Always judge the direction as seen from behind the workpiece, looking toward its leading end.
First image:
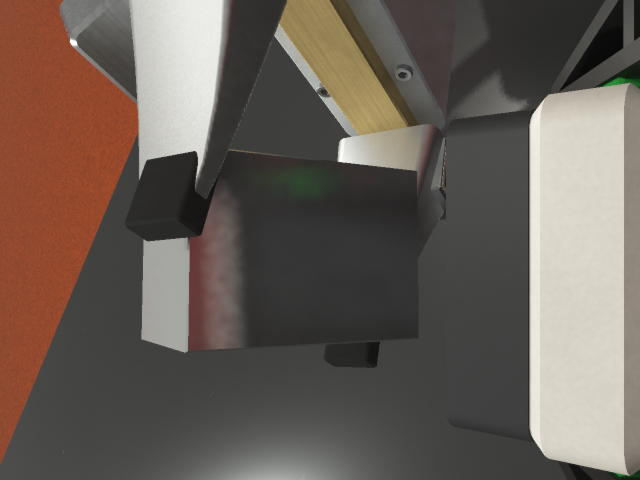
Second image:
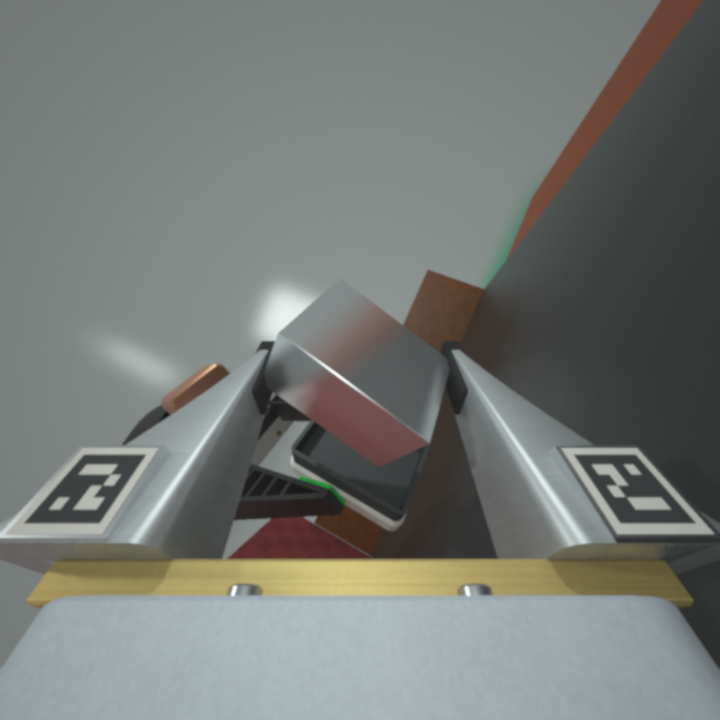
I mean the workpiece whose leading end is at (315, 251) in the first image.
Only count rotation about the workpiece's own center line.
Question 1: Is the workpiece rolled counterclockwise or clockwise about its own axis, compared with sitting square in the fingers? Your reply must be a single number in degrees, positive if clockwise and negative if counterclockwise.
27

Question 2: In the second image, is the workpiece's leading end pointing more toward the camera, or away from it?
Away

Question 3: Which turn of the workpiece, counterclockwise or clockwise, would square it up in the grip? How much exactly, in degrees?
27° counterclockwise
